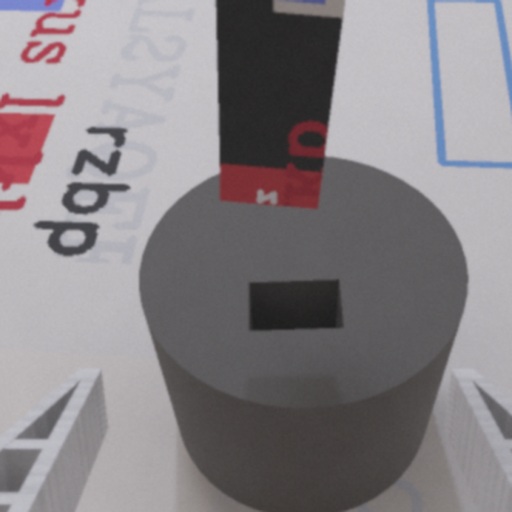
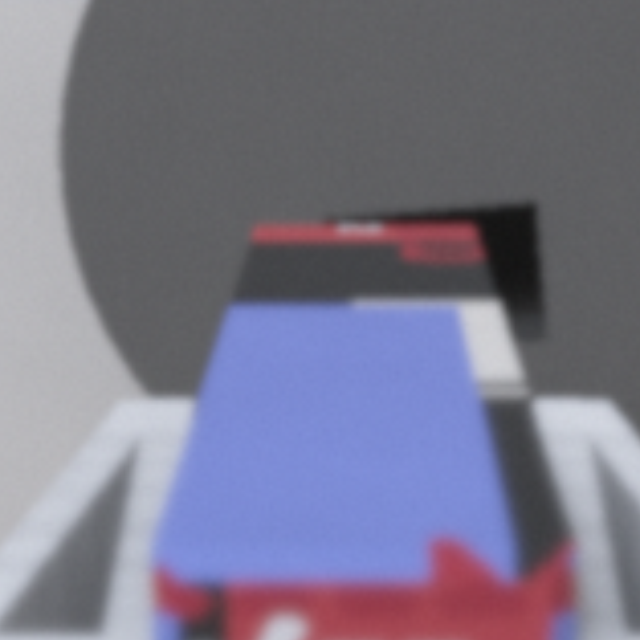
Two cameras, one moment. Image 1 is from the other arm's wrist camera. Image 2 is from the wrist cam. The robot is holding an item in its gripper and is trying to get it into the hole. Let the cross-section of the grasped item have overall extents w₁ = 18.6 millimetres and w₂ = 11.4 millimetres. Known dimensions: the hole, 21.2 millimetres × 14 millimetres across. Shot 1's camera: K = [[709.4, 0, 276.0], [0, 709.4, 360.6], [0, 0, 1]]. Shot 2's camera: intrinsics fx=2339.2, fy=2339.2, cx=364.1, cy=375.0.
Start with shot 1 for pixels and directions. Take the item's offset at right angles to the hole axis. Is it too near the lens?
No
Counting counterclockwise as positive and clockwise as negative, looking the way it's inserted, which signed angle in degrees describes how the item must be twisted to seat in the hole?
5°
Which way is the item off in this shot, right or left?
It's off to the left.
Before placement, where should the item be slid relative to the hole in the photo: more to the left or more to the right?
It should be slid more to the right.
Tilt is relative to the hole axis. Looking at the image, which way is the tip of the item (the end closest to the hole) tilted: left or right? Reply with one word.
left
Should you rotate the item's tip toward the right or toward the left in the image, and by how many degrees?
Toward the right, 4°
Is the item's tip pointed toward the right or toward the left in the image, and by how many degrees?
Toward the left, 4°
